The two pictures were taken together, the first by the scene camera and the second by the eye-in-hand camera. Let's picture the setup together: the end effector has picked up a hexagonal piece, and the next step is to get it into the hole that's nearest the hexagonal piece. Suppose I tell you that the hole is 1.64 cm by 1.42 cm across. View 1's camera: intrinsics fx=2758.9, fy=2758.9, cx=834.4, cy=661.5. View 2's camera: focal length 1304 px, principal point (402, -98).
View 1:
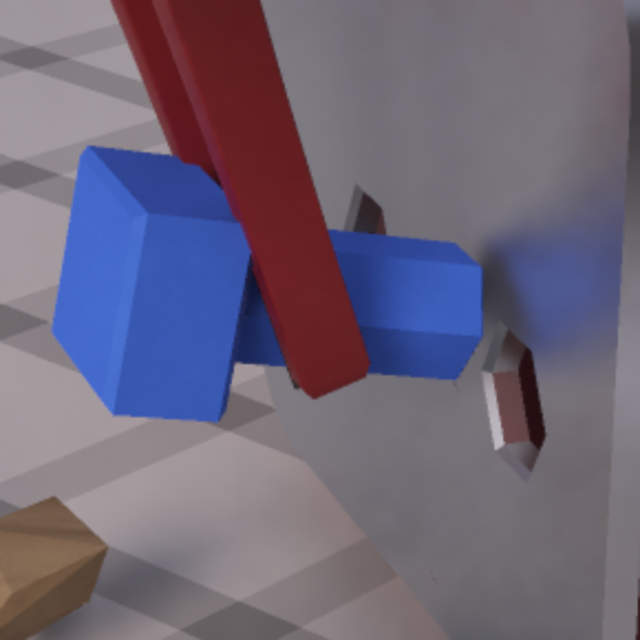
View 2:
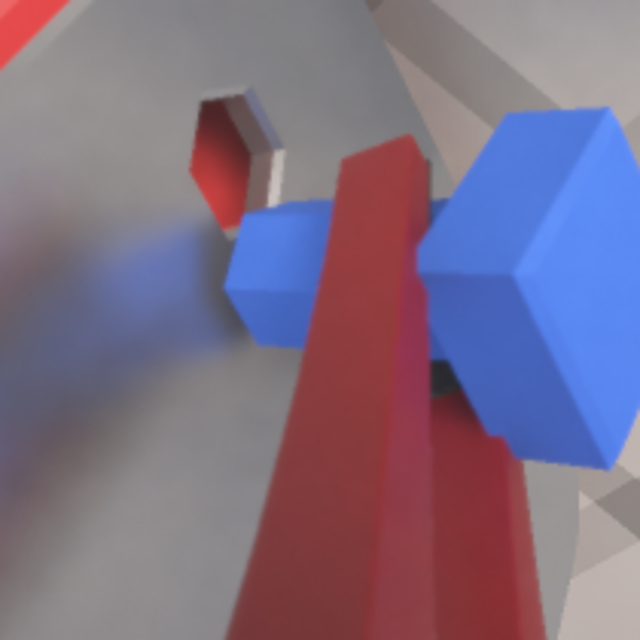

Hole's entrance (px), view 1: (513, 402)
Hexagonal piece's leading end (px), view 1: (458, 311)
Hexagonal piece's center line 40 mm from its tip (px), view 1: (107, 279)
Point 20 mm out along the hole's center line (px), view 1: (340, 425)
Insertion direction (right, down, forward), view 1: [0.87, -0.17, 0.46]
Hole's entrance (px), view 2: (239, 159)
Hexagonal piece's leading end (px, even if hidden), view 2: (273, 270)
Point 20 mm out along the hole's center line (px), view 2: (396, 128)
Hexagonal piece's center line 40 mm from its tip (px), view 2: (602, 281)
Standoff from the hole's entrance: 2.6 mm
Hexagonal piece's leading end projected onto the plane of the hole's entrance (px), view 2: (253, 273)
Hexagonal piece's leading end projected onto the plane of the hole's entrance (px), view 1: (480, 309)
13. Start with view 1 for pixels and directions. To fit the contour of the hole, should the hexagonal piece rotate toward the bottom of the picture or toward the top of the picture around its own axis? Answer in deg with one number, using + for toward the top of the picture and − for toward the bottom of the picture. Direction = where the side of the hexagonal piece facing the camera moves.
-0.7
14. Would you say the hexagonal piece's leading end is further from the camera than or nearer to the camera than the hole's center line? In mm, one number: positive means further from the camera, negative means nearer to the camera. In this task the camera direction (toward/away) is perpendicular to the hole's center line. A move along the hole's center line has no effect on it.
5.9
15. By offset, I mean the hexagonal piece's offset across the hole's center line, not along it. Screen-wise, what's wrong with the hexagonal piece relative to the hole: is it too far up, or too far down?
It's too far up on the screen.
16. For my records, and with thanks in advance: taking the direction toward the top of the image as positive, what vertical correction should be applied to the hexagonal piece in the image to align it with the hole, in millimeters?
-10.7 mm
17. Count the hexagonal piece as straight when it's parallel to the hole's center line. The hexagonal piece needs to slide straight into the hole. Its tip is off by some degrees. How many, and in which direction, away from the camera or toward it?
4.8 degrees, away from the camera.
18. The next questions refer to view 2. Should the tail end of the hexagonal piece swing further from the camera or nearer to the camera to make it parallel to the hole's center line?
Further
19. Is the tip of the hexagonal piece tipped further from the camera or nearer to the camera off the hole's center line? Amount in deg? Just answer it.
Further, 9.7 degrees
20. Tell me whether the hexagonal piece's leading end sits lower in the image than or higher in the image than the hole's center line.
Lower
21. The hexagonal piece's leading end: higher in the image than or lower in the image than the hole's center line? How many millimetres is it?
Lower, 12.2 mm
